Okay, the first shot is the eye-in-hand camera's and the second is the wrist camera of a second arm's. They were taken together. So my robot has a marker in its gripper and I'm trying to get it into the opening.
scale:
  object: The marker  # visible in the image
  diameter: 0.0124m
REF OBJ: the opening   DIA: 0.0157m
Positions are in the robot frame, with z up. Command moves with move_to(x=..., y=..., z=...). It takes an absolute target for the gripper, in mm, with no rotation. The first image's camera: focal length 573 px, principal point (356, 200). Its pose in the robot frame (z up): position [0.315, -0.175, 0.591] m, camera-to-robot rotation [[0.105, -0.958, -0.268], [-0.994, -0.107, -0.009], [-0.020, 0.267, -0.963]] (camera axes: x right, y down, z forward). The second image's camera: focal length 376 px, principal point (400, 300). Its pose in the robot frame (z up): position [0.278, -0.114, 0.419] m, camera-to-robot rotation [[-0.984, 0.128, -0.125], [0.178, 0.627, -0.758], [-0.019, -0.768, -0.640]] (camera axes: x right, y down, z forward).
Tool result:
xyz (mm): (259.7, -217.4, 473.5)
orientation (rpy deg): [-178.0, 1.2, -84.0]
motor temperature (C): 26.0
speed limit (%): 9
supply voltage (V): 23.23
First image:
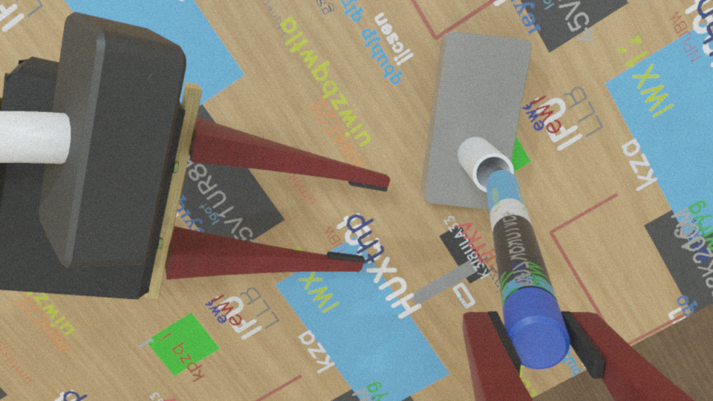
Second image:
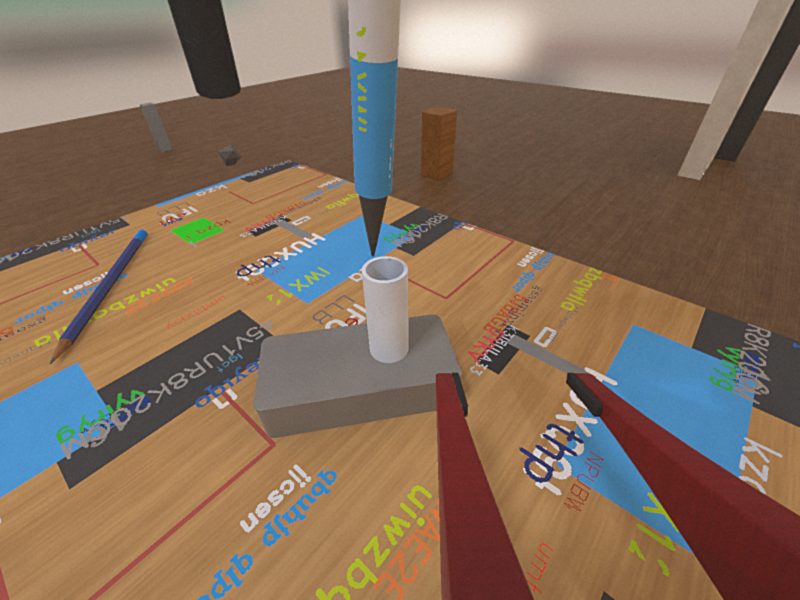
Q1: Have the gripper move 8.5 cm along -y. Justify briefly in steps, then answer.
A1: Now at (259.7, -217.4, 473.5)
Move by (0.0, -85.0, 0.0)
x: 259.7 + 0.0 = 259.7
y: -217.4 - 85.0 = -302.4
z: 473.5 + 0.0 = 473.5
Final answer: move_to(x=259.7, y=-302.4, z=473.5)

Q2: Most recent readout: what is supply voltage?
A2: 23.23 V

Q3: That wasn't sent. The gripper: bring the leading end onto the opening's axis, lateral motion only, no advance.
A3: move_to(x=255.3, y=-217.6, z=473.5)
